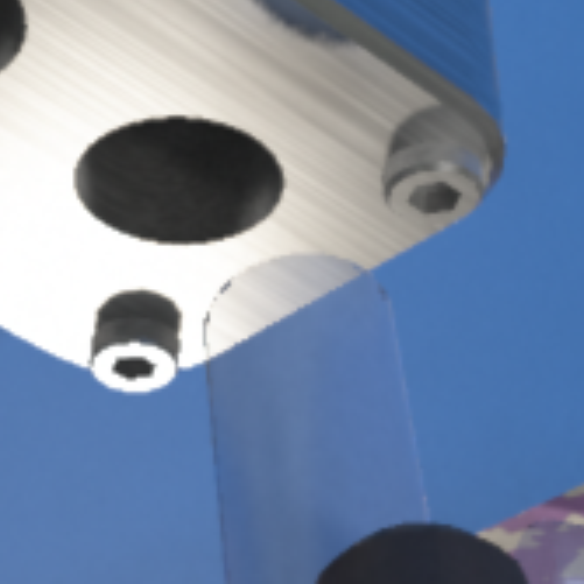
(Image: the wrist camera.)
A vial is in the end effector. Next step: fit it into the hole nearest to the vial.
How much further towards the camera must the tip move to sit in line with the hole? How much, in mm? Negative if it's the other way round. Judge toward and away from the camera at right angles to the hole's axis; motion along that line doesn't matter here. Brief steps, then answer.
Tip at (295, 306), hole at (178, 183)
Gap along the axis ≈ 8.2 mm
Pushed straight in, it lands at (294, 186)
Its miss has a component of 2.2 px away from the camera
Scale that way ≈ 10.4 px/mm
Offset = 2.2 / 10.4 = 0.2 mm
Final answer: 0.2
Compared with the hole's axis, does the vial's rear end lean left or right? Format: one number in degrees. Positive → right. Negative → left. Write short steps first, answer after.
Tip at (295, 306)
10 mm back along its center line: (317, 467)
If it were straight, that would be at (297, 471)
The difference has a component of 19.3 px right
At about 19.12 px/mm, that's 19.3 / 19.12 = 1.0 mm
Its rear end leans asin(1.0 / 10) = 6° that way, so its tip points left
Final answer: 6
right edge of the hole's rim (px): (284, 184)
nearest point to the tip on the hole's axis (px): (174, 303)
